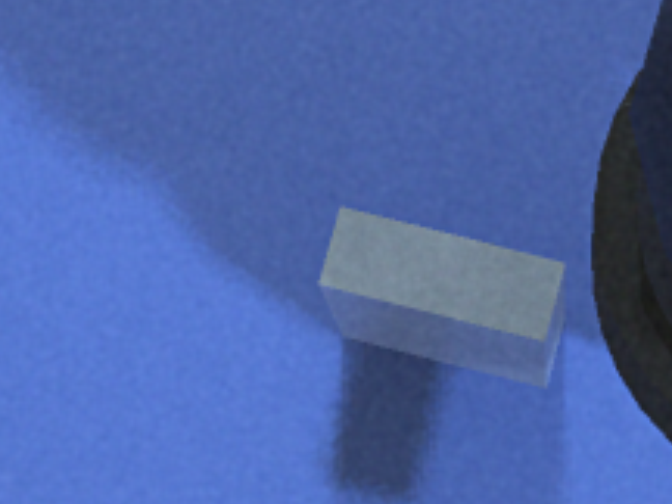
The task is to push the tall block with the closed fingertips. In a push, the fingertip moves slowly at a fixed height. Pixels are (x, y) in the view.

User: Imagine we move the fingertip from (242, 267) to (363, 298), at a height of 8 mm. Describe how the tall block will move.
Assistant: It slides along with almost no turn.
